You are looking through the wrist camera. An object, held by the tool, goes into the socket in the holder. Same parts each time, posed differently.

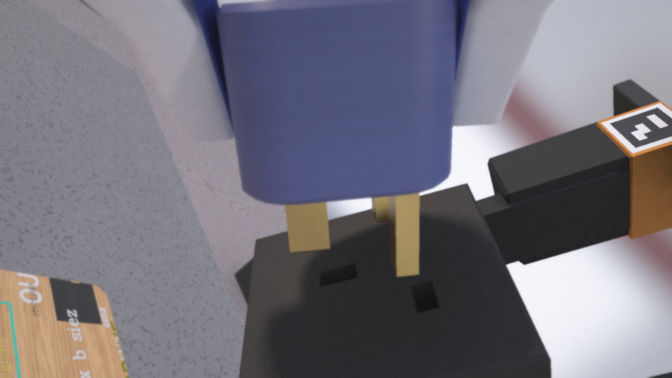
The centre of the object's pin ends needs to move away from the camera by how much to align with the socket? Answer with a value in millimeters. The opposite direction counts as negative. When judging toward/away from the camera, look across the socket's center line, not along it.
0.1
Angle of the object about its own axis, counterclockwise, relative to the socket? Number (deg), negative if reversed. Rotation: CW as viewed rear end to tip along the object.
4.5
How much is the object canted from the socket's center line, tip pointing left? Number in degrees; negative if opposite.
16.4
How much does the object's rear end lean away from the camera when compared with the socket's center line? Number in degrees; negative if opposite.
12.9
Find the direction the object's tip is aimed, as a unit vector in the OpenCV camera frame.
[0.06, 0.92, 0.38]

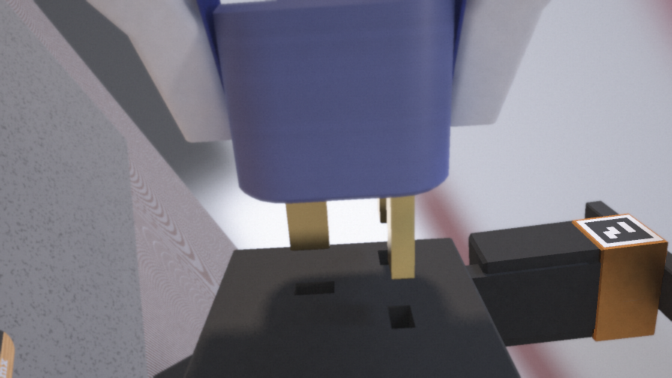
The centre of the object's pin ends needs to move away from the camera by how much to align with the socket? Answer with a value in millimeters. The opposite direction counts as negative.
0.0
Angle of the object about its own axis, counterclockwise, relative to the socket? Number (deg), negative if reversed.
0.0
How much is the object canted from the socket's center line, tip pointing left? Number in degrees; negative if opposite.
0.0
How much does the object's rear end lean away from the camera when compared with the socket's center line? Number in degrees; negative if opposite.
0.0
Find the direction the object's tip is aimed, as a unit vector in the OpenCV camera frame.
[0.06, 0.92, 0.38]

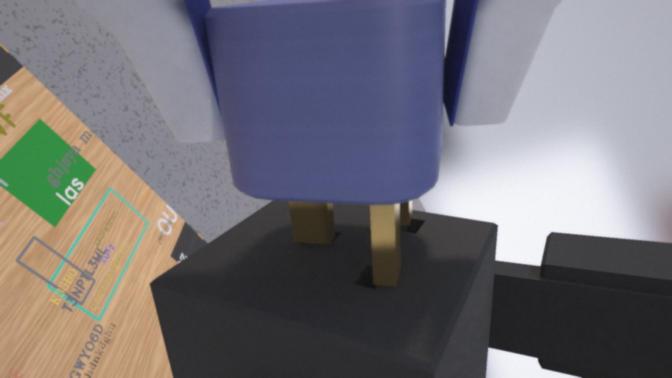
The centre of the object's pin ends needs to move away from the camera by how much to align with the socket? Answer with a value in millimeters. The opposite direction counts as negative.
2.0
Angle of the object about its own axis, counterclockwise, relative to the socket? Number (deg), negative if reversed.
13.6
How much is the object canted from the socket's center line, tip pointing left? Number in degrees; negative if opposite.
-0.4
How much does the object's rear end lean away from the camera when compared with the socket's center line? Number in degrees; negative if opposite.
-1.5
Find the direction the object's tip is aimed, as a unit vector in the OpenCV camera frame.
[0.07, 0.91, 0.40]

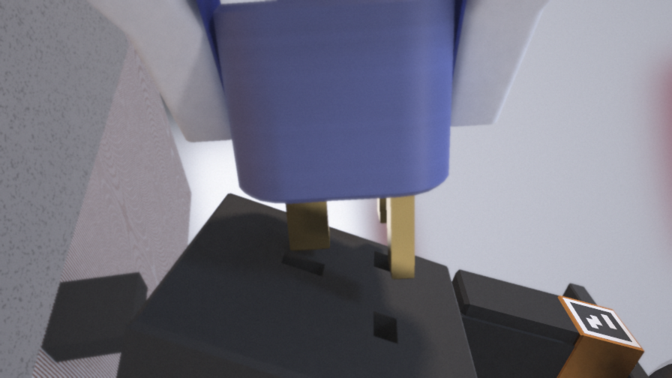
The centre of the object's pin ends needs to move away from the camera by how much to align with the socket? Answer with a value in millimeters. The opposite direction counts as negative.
-5.2
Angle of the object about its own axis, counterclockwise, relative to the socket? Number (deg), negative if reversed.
5.0
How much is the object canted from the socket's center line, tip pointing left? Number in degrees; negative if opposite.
-21.9
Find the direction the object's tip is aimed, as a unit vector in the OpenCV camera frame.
[0.06, 0.92, 0.38]

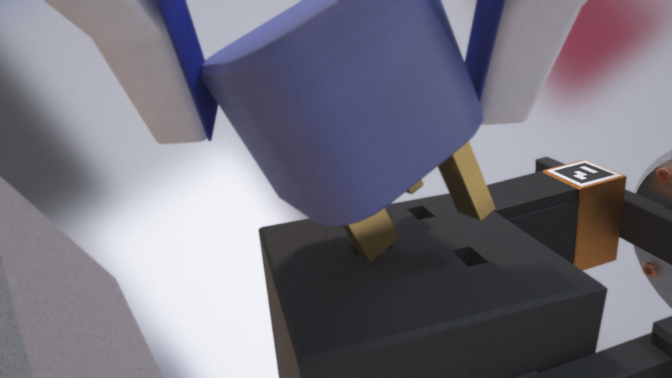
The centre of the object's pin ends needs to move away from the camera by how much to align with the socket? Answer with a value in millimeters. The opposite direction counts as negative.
2.2
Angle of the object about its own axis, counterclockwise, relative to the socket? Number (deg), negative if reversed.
12.3
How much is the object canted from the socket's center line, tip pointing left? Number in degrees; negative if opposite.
-22.5
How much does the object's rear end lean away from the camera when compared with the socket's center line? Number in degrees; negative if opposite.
-9.2
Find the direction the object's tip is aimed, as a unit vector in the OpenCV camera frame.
[0.45, 0.79, 0.42]

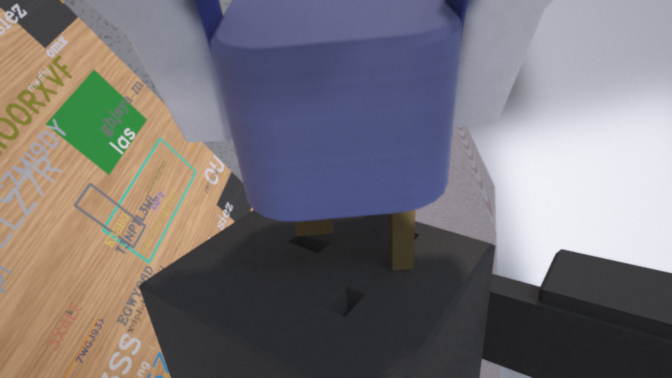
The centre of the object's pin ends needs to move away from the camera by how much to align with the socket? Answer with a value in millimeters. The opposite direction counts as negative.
-6.3
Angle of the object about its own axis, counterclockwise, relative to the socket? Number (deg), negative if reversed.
37.5
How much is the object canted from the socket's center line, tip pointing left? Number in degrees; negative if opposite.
-0.7
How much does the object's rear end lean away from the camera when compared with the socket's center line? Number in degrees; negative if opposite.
-8.0
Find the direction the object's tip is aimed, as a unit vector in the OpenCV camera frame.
[0.07, 0.80, 0.60]

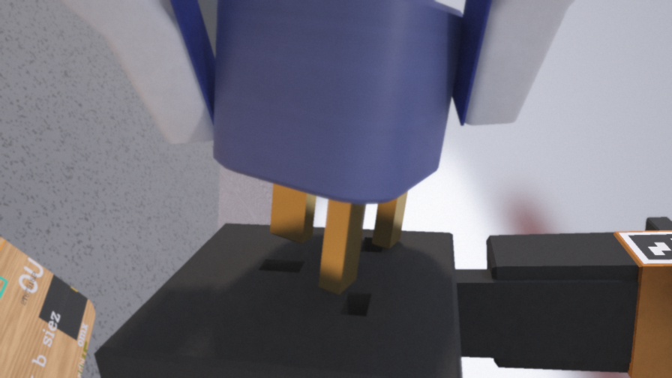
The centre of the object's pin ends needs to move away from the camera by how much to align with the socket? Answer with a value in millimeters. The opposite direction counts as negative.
-2.9
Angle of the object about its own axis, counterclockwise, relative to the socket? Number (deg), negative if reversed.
-16.8
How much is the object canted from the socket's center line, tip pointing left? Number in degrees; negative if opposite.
9.3
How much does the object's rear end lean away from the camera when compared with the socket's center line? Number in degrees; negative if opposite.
1.0
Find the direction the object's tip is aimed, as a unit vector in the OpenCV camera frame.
[-0.11, 0.94, 0.31]
